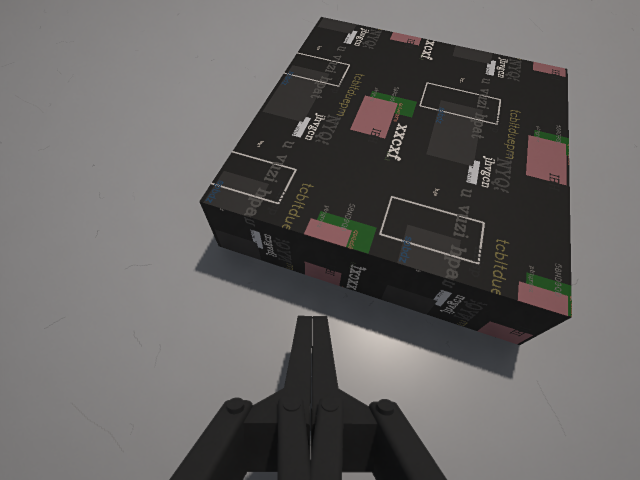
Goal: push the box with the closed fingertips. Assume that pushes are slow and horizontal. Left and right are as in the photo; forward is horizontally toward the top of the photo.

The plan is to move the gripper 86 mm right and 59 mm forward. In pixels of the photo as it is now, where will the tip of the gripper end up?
(482, 221)

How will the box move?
It slides, and turns counterclockwise by about 30° (seen from above).
